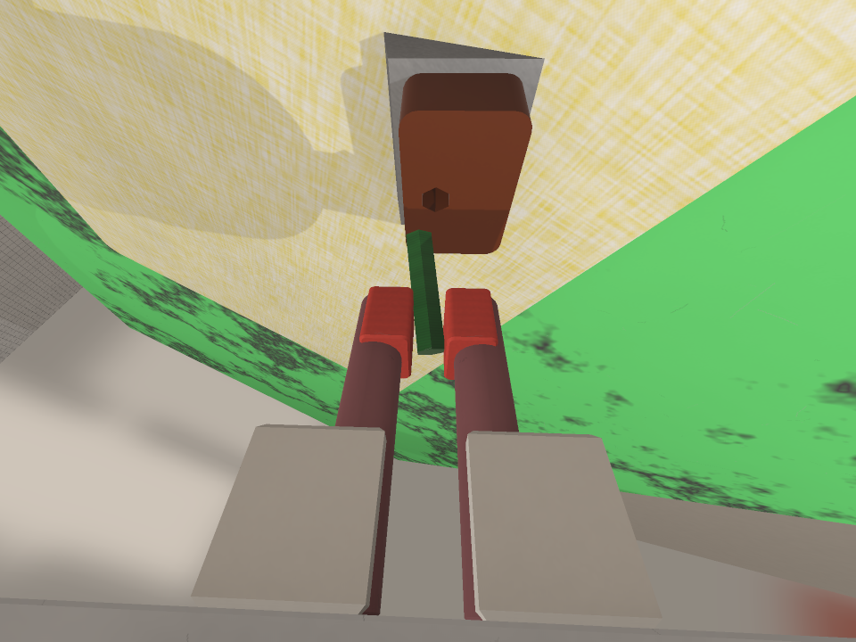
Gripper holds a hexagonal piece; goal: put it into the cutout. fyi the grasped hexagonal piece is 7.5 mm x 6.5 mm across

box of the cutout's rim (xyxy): [422, 188, 449, 211]
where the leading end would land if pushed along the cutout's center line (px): x=420, y=204
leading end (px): x=418, y=237
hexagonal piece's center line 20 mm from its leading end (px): x=426, y=309
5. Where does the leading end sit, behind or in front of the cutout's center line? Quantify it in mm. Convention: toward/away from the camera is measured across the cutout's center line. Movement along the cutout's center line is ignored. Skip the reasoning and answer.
1.7 mm behind
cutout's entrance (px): x=435, y=200
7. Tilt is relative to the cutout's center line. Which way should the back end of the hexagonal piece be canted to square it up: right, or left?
It should be canted left.
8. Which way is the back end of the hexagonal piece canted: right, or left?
It's canted right.
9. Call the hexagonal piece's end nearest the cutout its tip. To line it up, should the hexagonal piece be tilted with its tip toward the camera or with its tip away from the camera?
Tilt it 14° with its tip away from the camera.
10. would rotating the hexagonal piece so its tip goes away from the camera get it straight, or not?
yes
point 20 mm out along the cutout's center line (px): x=434, y=256
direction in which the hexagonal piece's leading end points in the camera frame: [-0.10, -0.96, 0.28]
